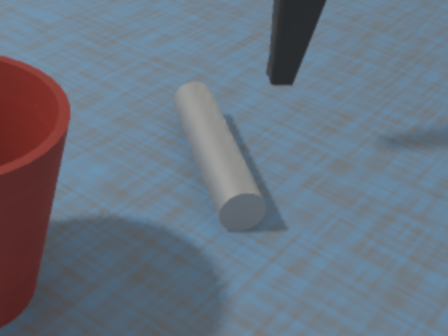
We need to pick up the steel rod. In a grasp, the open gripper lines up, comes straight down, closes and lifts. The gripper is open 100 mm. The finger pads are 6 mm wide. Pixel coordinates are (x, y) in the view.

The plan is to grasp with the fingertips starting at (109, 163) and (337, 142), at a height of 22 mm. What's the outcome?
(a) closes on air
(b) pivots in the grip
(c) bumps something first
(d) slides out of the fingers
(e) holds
a
